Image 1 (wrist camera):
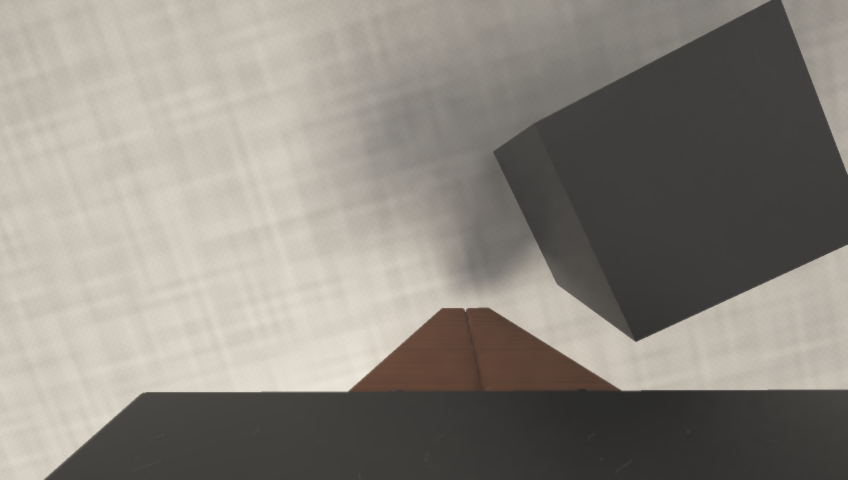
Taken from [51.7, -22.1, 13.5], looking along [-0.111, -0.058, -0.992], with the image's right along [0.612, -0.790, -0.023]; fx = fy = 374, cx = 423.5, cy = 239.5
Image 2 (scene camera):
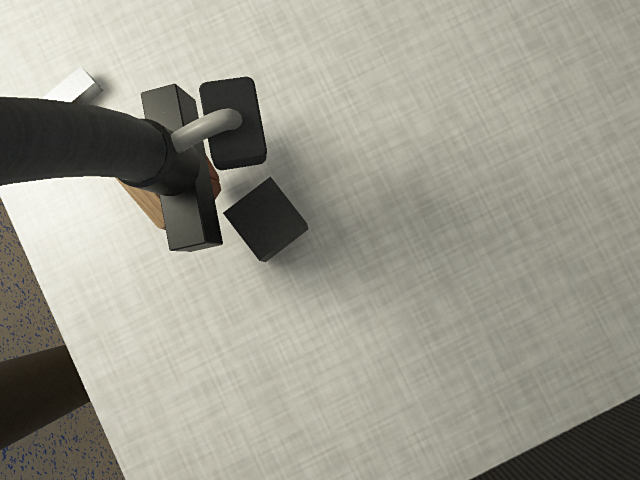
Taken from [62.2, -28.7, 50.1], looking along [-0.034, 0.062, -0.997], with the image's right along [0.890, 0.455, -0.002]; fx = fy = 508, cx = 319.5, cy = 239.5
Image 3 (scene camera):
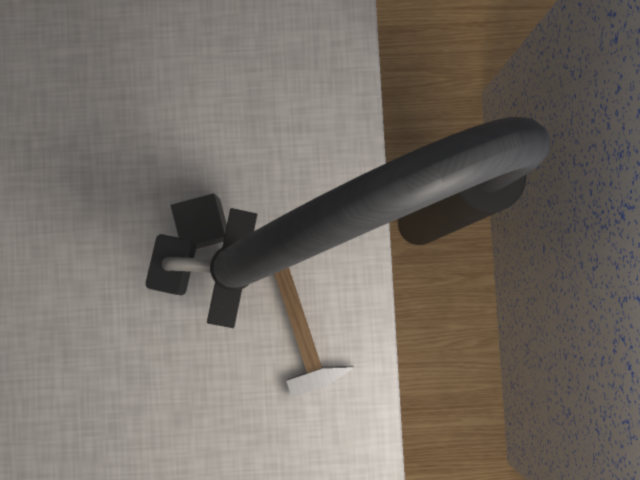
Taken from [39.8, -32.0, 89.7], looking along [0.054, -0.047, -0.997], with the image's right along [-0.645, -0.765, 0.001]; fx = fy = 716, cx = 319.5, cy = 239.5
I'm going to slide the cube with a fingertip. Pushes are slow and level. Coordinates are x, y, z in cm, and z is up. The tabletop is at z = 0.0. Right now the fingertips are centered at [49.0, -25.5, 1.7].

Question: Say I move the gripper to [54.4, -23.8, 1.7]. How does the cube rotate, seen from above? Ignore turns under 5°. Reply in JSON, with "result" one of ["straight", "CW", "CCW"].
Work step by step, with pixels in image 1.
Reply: The push goes from [465, 325] to [530, 157].
In image 1, it goes mostly up.
The center of mass is at [635, 182]. Projected to the push's height, it's at [618, 183].
The push's line passes left of the center of mass.
Pushing up, left of the center of mass, turns it clockwise.
Answer: {"result": "CW"}

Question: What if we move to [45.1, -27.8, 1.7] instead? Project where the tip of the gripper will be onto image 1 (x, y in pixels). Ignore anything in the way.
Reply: [446, 452]

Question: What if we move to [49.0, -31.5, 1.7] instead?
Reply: [603, 430]

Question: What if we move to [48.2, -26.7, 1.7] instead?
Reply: [476, 363]
